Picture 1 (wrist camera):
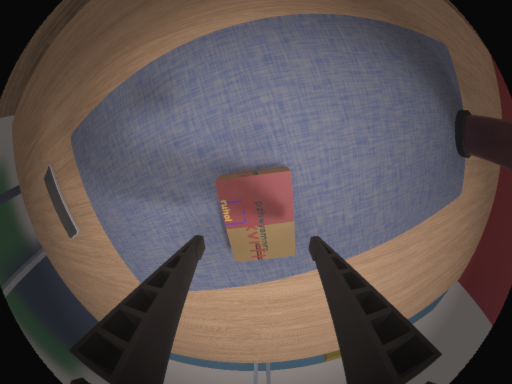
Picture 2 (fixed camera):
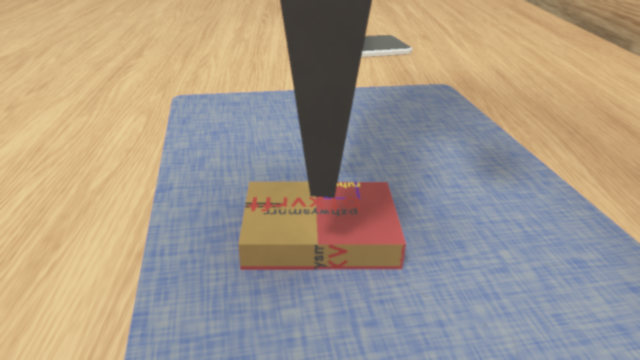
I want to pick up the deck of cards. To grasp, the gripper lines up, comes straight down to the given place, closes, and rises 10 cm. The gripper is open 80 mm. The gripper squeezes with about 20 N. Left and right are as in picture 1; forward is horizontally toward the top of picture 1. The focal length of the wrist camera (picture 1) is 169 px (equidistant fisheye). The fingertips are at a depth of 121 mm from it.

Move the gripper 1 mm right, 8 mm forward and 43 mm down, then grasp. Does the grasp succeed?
Yes

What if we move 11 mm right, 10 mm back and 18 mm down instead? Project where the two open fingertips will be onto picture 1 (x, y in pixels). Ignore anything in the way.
[223, 239] and [314, 239]

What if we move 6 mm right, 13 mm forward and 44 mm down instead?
[221, 203] and [305, 204]

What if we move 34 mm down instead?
[214, 220] and [299, 221]
